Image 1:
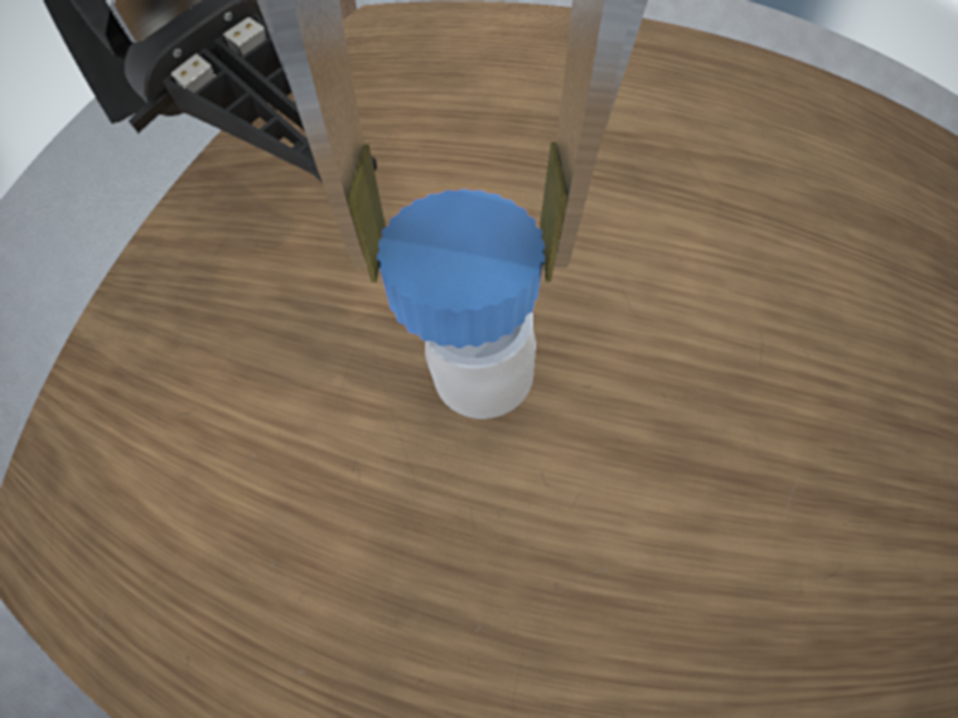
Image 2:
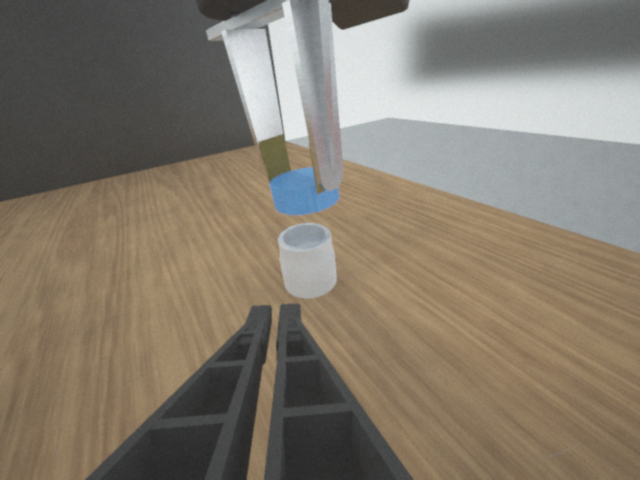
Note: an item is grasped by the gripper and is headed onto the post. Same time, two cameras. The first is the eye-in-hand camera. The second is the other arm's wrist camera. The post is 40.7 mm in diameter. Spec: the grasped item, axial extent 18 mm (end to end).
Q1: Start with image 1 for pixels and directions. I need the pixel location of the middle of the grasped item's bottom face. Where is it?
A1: (462, 282)
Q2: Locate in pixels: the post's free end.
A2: (476, 317)
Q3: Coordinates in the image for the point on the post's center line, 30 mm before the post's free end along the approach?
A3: (469, 263)
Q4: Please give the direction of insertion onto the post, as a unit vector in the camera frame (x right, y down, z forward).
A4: [0.06, 0.48, 0.88]
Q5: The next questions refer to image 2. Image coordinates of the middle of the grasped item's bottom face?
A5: (307, 200)
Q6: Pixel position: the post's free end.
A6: (304, 235)
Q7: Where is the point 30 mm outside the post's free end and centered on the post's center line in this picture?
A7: (299, 199)
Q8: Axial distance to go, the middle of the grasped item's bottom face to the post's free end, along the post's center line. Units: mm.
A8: 27.3 mm
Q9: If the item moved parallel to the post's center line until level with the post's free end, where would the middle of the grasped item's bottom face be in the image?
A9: (311, 233)
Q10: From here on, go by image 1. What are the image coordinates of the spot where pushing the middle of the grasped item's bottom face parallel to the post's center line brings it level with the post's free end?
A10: (469, 329)
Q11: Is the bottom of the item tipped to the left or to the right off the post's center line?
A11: left
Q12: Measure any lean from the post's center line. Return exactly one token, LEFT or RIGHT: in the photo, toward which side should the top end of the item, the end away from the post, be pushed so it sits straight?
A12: LEFT
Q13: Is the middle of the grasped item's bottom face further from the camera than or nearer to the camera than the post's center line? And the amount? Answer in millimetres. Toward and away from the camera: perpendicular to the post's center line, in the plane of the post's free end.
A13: 4.9 mm nearer
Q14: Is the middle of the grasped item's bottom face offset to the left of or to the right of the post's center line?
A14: left
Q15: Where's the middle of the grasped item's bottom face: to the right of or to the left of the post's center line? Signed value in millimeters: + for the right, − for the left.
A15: -3.0
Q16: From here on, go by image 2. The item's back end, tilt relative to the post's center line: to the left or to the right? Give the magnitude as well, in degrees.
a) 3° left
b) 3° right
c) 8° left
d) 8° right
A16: a
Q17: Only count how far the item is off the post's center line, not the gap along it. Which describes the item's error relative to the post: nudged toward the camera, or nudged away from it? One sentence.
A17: It's nudged away from the camera.
